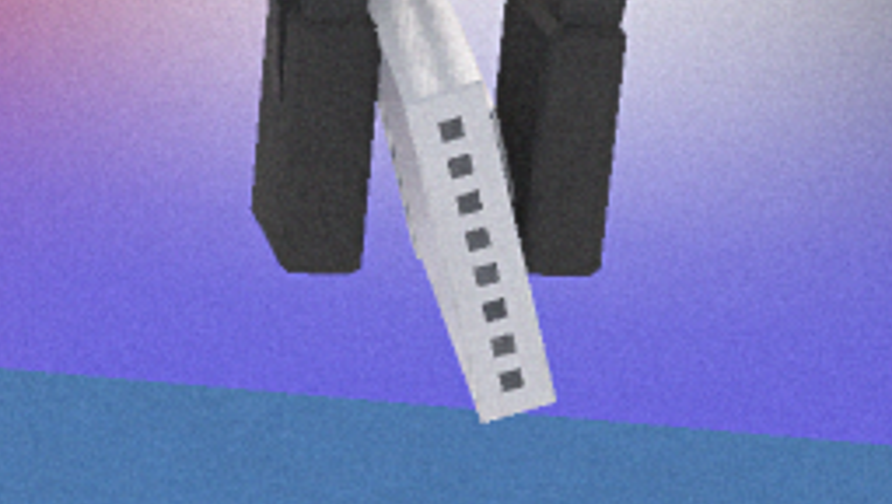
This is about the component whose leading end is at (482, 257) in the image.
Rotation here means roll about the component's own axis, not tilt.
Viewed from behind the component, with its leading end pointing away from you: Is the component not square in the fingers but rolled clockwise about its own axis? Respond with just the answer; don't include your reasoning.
Yes
